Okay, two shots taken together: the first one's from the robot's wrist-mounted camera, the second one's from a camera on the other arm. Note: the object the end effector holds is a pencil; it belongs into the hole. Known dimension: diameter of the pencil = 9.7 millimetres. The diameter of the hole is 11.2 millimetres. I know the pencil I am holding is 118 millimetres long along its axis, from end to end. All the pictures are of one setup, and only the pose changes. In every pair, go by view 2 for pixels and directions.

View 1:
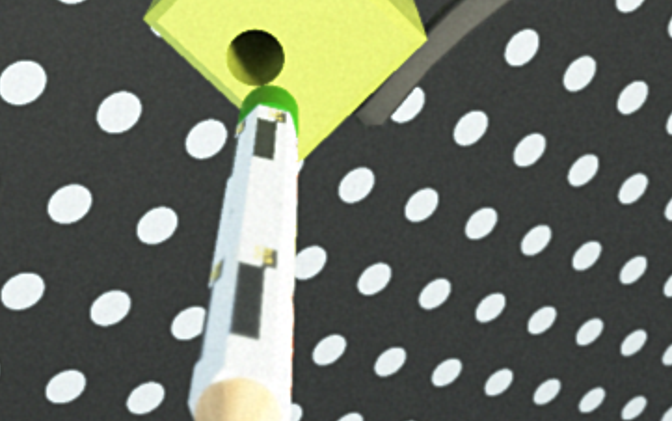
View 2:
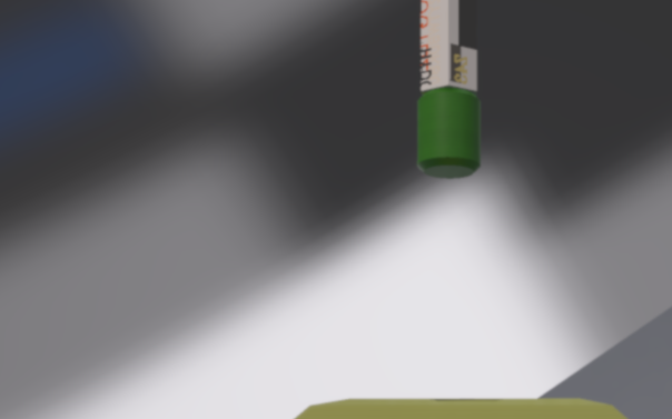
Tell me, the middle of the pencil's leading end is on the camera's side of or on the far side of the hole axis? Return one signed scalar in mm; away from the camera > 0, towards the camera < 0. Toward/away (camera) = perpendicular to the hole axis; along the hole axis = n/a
-2.6
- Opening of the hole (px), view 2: (466, 399)

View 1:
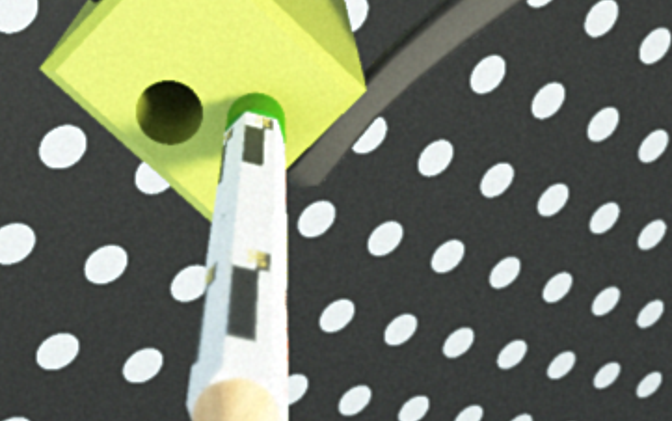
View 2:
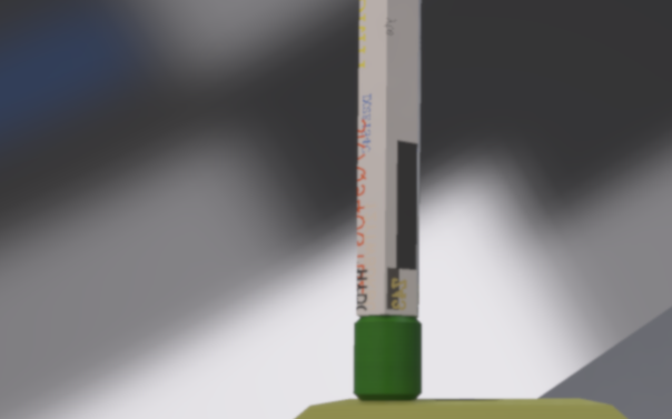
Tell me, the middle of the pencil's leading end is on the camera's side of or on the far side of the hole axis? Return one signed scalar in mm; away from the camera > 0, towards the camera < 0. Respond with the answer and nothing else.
-8.5
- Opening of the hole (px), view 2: (466, 399)

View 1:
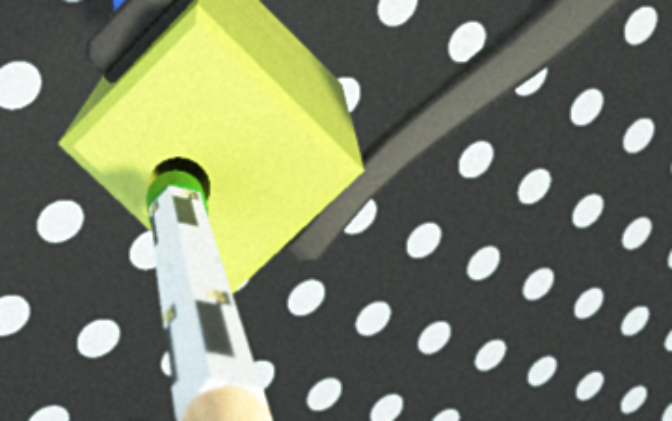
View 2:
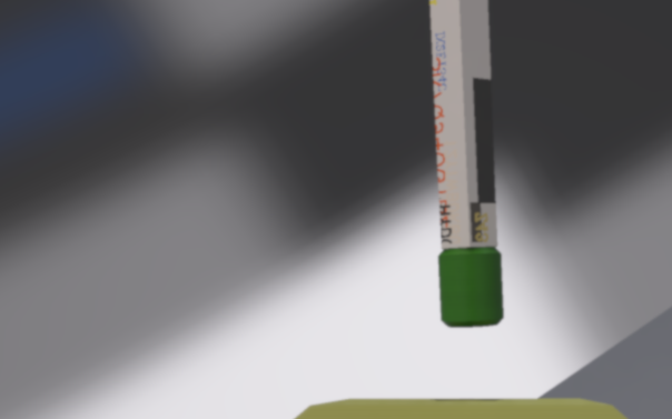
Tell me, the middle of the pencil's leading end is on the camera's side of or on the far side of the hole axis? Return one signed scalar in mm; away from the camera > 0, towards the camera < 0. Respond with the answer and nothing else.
-1.1
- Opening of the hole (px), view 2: (466, 399)

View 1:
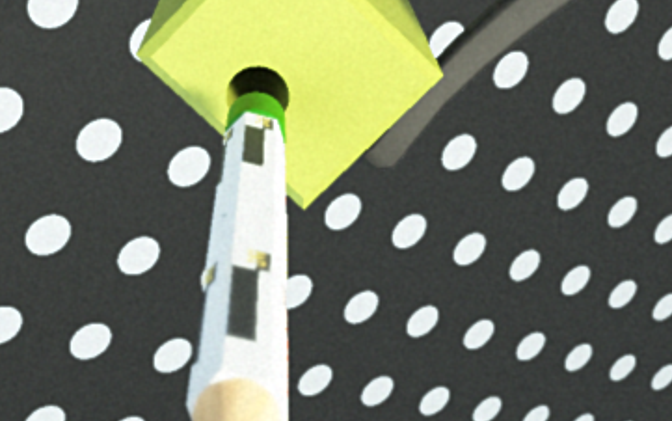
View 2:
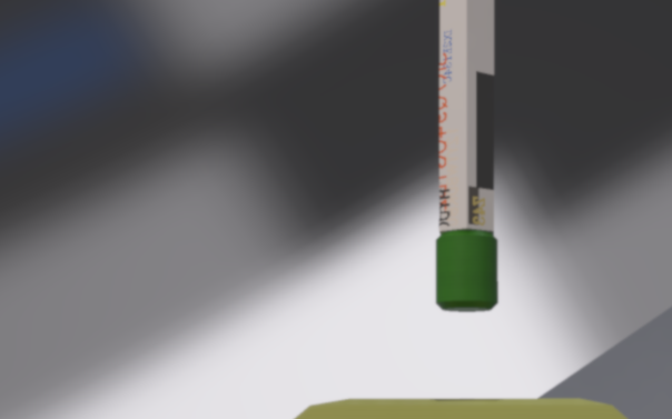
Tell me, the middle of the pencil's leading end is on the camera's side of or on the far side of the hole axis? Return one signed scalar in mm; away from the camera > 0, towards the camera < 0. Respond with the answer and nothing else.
0.0
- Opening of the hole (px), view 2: (466, 399)

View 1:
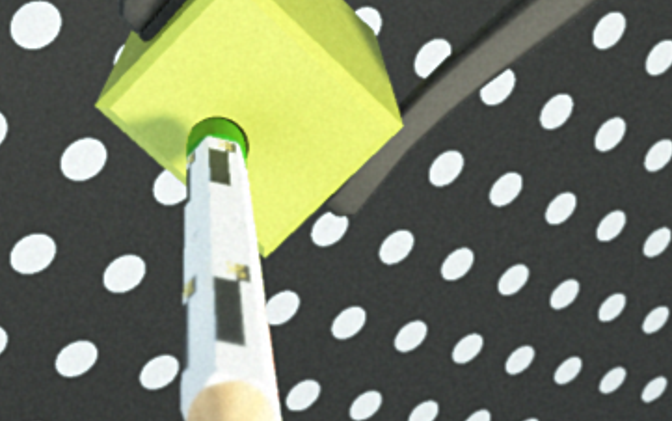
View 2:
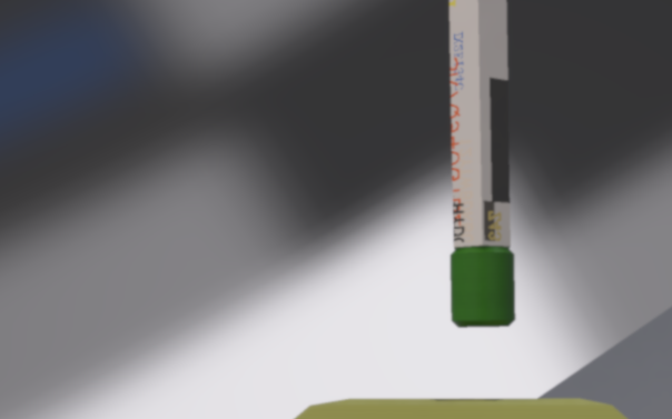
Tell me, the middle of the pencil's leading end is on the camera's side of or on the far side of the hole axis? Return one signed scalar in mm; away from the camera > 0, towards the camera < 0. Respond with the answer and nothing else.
-3.0
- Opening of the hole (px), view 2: (466, 399)

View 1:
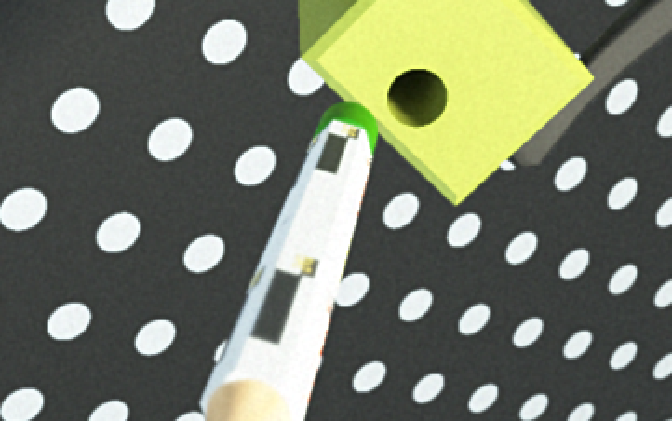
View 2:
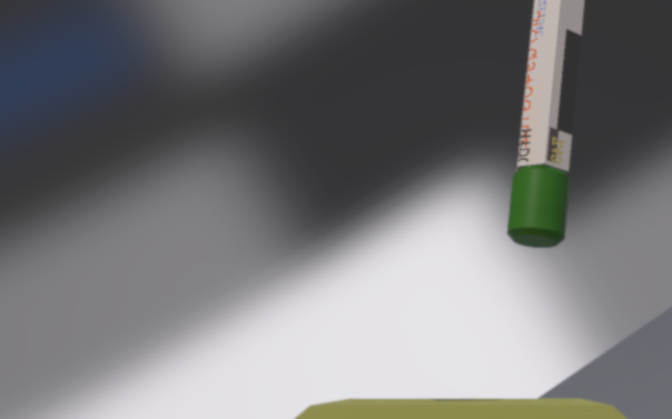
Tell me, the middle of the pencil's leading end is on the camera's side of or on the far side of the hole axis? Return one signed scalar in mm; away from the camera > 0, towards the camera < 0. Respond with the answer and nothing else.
8.4
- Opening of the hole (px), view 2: (466, 399)
